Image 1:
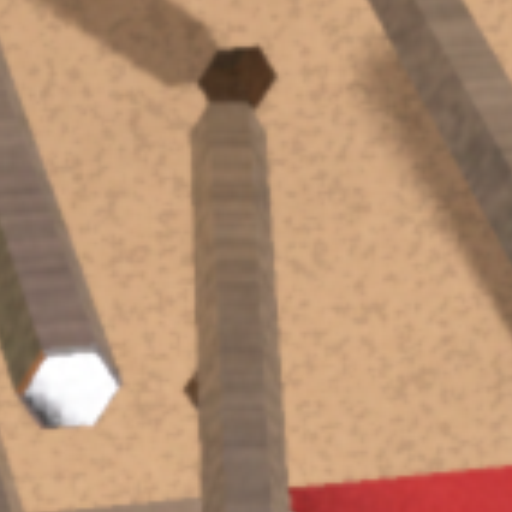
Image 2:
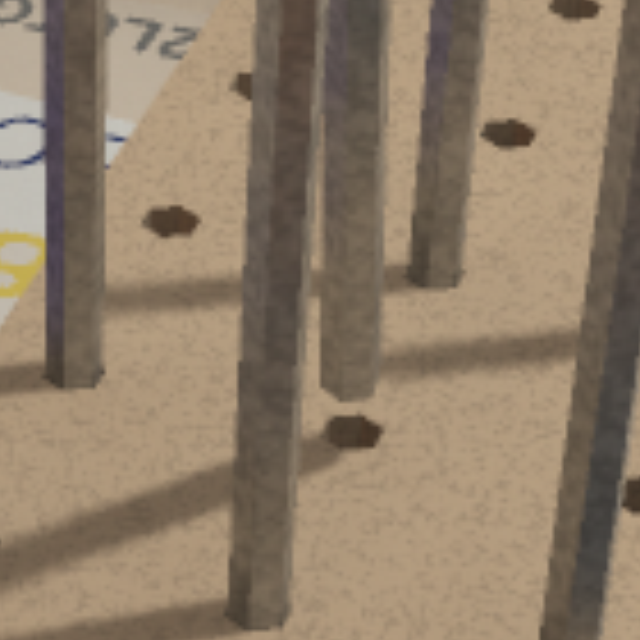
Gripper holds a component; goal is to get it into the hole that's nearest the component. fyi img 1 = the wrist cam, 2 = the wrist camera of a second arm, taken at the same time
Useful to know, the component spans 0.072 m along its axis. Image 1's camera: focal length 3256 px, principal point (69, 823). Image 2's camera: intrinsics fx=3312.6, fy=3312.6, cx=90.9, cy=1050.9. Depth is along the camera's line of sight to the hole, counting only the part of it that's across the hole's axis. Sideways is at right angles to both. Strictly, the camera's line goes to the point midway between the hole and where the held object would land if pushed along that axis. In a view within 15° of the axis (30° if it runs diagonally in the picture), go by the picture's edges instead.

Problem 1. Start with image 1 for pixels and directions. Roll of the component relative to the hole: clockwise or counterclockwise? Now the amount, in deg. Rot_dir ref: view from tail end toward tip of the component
1° counterclockwise

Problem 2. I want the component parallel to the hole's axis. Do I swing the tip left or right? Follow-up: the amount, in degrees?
11° left
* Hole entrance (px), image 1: (237, 79)
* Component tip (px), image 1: (227, 129)
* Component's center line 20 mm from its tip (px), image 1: (236, 308)
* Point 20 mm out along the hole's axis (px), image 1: (314, 246)
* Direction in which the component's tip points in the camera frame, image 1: [0.01, -0.67, 0.74]
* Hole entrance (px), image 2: (351, 432)
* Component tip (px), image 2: (350, 384)
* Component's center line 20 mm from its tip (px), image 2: (353, 185)
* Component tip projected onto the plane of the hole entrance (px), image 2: (345, 446)
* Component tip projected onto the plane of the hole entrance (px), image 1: (207, 83)

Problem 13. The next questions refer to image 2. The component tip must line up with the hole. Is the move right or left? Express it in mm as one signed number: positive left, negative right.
0

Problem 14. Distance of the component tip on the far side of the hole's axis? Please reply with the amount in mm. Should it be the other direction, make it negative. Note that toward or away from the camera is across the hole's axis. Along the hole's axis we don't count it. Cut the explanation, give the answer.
-2

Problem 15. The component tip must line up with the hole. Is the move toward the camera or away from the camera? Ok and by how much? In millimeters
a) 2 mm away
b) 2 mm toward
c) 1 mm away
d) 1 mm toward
a
